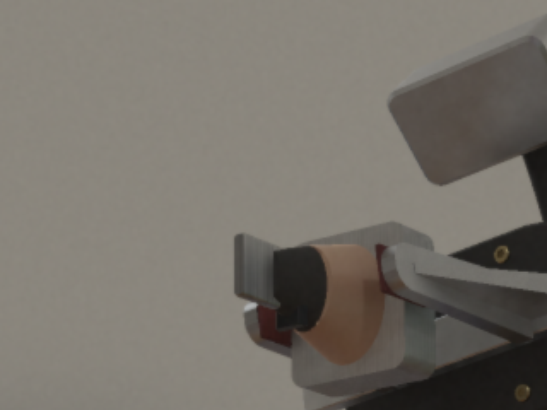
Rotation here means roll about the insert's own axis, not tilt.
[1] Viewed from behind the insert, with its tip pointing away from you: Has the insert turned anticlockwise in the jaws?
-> Yes
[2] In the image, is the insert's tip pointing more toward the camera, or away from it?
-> Toward
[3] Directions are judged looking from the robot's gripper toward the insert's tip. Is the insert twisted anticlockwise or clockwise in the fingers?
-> Anticlockwise
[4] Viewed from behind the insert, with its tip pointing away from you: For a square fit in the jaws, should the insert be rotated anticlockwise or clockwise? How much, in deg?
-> Clockwise, 7.0 degrees
